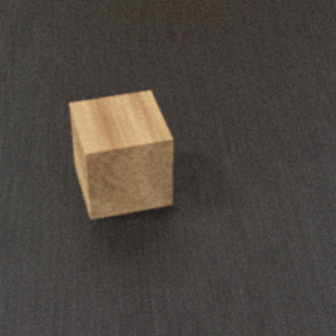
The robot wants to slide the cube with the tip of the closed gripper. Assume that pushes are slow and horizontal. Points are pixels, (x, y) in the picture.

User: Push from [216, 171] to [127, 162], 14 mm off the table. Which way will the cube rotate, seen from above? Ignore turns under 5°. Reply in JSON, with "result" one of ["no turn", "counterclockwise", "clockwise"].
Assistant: {"result": "clockwise"}
